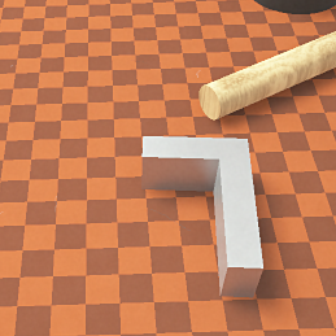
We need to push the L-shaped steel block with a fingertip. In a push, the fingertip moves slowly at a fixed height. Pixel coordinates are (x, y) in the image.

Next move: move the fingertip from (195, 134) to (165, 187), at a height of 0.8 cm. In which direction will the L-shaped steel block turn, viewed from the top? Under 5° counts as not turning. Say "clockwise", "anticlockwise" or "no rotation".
anticlockwise
